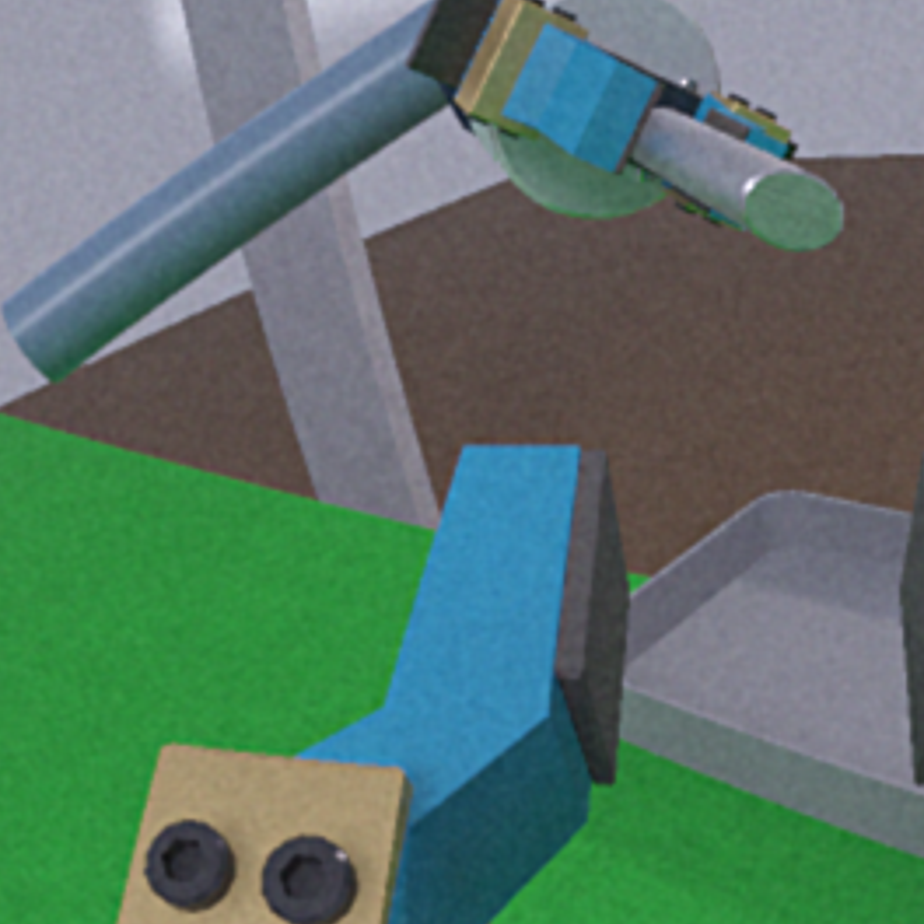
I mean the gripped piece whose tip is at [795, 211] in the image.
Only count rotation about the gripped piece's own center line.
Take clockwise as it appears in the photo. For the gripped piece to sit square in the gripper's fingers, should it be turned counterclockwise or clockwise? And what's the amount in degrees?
clockwise, 4°
